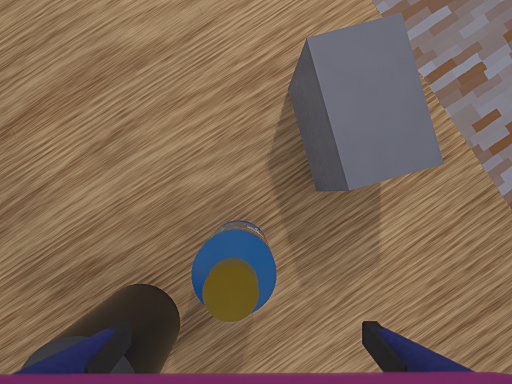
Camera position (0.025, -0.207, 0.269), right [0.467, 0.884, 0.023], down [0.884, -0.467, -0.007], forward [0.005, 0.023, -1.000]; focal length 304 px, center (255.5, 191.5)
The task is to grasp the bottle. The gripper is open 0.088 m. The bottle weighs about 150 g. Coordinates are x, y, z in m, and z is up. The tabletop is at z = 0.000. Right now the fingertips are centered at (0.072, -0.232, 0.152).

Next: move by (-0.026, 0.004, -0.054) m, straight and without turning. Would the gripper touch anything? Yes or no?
No
